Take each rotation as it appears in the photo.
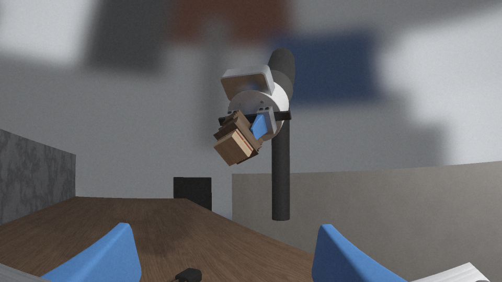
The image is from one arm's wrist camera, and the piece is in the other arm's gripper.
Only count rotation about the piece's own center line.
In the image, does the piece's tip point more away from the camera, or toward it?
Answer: toward

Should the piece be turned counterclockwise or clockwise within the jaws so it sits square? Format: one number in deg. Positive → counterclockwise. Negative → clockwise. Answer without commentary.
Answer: -24
